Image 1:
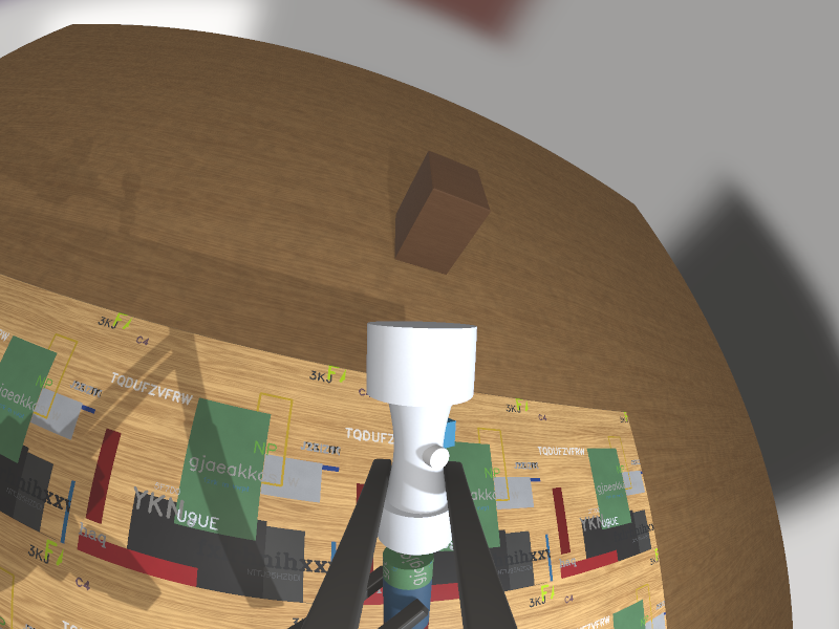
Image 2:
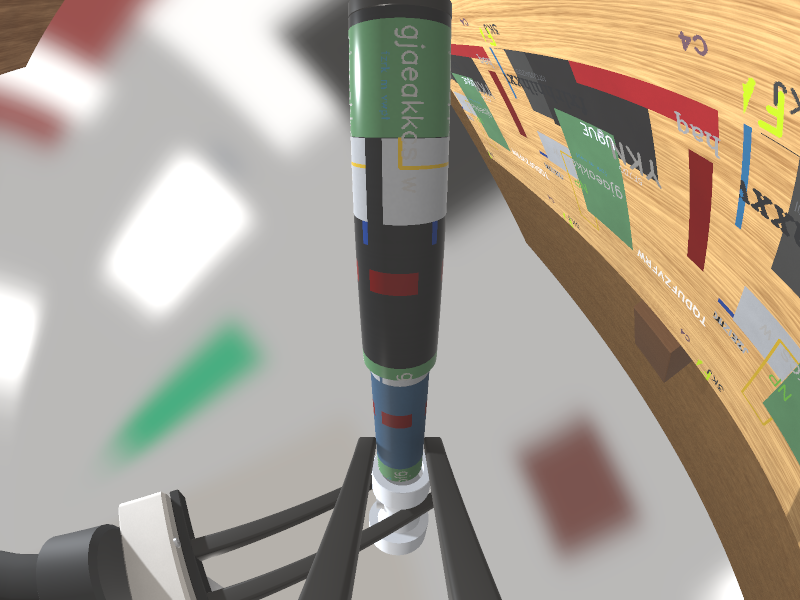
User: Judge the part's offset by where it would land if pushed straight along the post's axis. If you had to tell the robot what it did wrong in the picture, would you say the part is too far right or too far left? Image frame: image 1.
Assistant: I'd say it's too far right.
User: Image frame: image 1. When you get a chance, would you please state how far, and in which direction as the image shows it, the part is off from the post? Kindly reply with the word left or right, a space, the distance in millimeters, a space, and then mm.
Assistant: right 2.2 mm
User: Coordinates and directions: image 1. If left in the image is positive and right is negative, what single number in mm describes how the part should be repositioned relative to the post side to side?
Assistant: +2.2 mm
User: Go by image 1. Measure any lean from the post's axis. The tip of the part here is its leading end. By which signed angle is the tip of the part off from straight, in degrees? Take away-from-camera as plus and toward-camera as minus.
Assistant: +2°
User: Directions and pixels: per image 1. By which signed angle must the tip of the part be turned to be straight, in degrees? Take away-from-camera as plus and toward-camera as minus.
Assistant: -2°
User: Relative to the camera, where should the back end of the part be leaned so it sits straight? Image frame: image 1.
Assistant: Away from the camera
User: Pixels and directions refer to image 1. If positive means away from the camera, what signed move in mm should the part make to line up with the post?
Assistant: -2.7 mm
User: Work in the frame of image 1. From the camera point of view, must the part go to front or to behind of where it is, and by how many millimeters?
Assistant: To front, 2.7 mm
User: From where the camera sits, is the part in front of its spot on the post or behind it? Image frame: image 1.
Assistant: behind
